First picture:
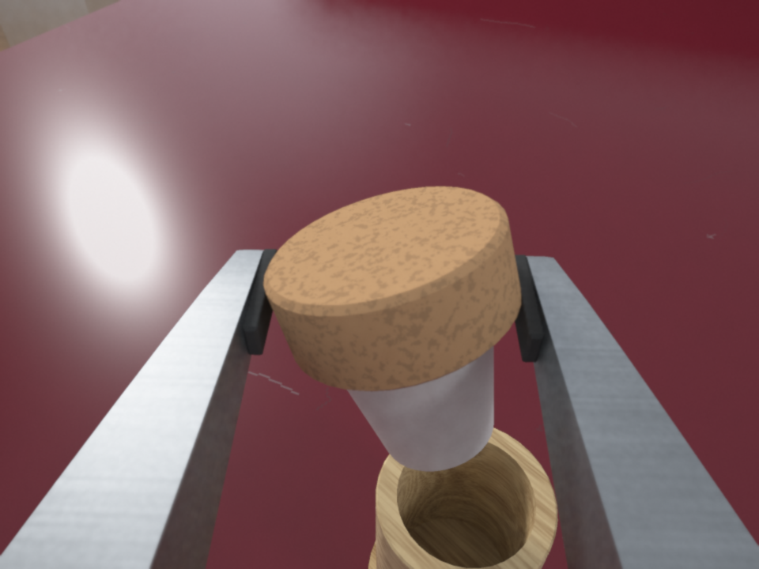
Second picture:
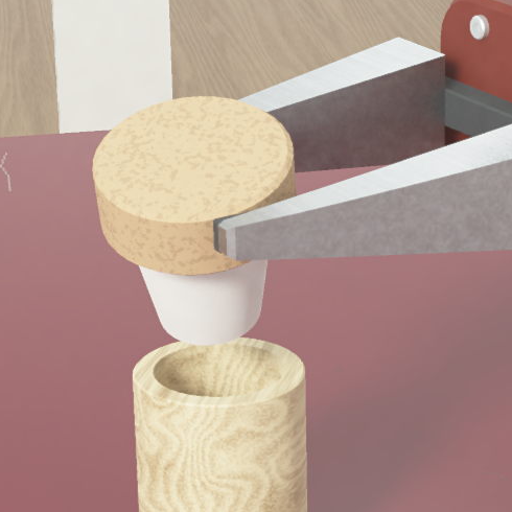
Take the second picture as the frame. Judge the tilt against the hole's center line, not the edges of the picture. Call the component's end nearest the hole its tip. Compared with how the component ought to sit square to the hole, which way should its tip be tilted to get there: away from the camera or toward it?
Toward it

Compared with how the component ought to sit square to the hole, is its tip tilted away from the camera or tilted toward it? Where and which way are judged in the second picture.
Away from the camera

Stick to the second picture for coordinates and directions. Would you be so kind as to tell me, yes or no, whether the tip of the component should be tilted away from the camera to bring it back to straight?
No

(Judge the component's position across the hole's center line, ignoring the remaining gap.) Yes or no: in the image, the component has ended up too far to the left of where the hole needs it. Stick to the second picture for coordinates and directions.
Yes

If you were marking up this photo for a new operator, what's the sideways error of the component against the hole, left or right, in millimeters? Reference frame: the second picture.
Left, 1.4 mm

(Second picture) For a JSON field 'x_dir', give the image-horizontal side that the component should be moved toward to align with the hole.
right

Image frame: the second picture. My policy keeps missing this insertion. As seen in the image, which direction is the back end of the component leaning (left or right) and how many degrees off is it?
Left, 4 degrees

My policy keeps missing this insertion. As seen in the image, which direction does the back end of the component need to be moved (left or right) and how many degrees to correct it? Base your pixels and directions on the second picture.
Right, 4 degrees

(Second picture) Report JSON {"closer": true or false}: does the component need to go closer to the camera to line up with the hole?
{"closer": false}
